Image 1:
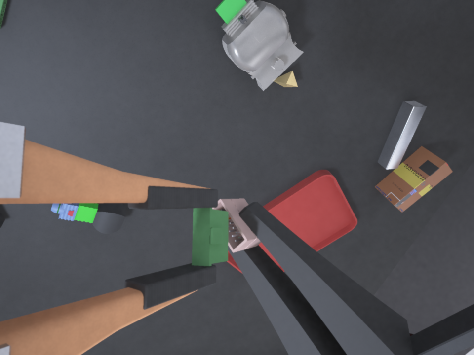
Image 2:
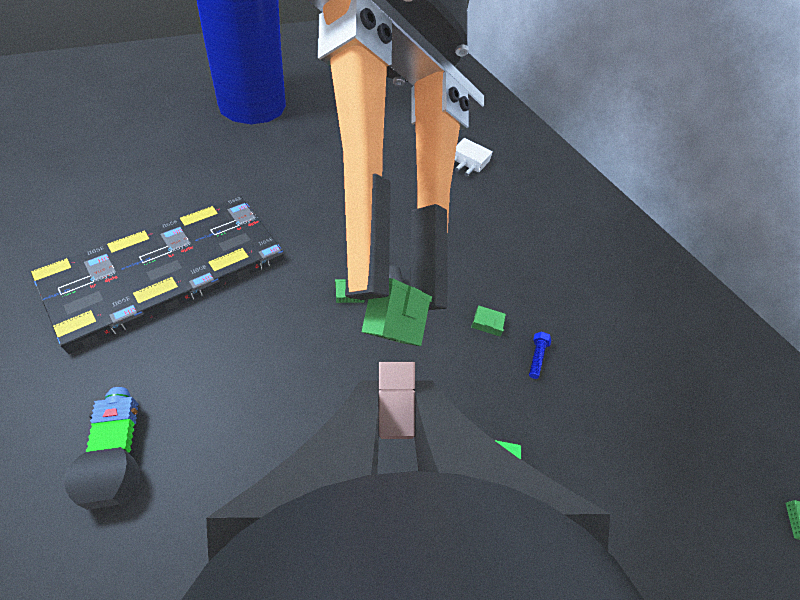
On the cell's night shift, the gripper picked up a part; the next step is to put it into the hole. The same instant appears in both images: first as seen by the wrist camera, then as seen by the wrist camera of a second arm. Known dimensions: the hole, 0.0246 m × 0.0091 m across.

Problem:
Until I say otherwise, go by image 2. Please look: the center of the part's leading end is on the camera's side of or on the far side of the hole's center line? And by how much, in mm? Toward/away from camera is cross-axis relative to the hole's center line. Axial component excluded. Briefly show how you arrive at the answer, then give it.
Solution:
Image 2: leading end at (392, 339), hole at (396, 362)
Image 1: leading end at (220, 235), hole at (226, 225)
Let g be the gap along the axis, d the offset away from image 2's camera, and s the offset to the right in image 2
s ≈ -1.3 mm
In image 2 it looks 7.5 mm out along the axis: 1.0 g = 7.5
In image 1 it looks 4.8 mm across the axis (down is positive): -0.88 d - 0.48 s = 4.8
Solving: g = 7.5 mm, d = -4.7 mm
So: camera's side, 4.7 mm
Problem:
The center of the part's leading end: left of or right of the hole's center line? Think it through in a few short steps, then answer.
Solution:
Leading end at (392, 339), hole at (396, 362)
Gap along the axis ≈ 7.5 mm
Pushed straight in, it lands at (392, 362)
Its miss has a component of 3.6 px left
Scale that way ≈ 2.91 px/mm
Offset = 3.6 / 2.91 = 1.2 mm
So: left
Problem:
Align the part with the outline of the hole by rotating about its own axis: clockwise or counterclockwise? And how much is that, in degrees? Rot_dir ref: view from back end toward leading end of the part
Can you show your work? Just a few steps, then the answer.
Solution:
Across its leading end, its midline runs from (382, 338) to (402, 341)
Matched to the hole, that would run from (380, 337) to (404, 342)
So it's rolled about 35° clockwise
So: counterclockwise, 35 degrees
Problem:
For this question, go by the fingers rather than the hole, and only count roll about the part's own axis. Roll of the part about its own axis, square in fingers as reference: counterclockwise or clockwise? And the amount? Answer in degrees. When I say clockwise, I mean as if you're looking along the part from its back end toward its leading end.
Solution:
counterclockwise, 4 degrees
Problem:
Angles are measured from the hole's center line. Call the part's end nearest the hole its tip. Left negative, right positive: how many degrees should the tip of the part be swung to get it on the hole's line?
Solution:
11°
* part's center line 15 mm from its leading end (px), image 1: (205, 235)
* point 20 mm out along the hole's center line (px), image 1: (201, 229)
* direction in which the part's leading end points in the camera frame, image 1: [0.43, 0.18, 0.88]
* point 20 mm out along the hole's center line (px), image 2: (396, 305)
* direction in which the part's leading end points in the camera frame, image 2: [-0.20, 0.97, -0.14]
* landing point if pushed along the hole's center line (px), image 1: (229, 234)
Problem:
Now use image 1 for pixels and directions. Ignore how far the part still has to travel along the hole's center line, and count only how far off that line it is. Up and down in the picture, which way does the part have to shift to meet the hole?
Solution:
Up
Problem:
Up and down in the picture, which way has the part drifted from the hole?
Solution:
Down
